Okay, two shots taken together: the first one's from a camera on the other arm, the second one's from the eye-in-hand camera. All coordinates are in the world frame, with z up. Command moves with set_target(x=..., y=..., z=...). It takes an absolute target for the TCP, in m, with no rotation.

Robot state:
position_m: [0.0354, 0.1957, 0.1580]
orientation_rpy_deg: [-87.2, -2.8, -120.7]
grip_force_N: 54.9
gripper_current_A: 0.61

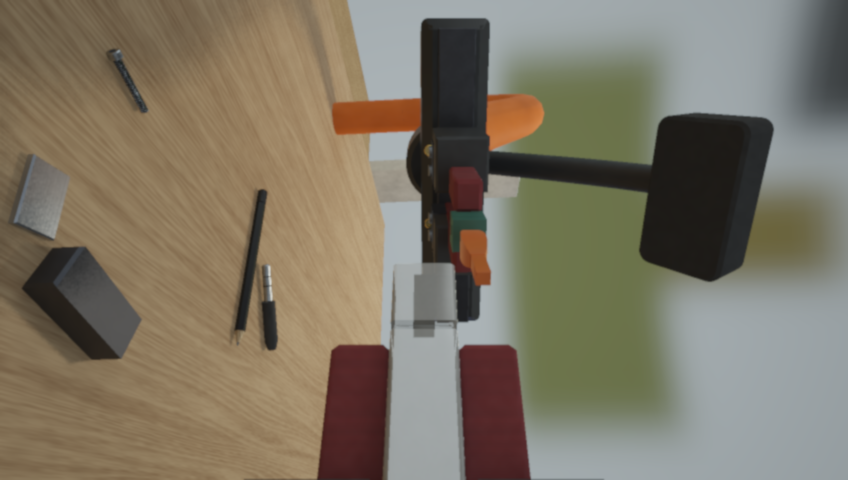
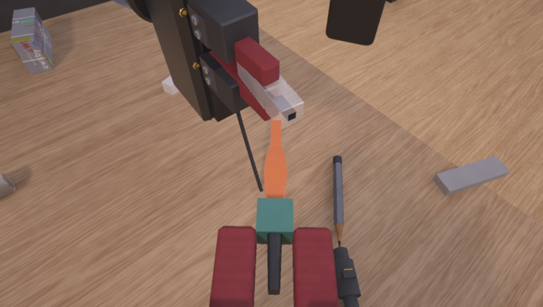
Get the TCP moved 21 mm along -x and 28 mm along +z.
set_target(x=0.0144, y=0.1957, z=0.1860)
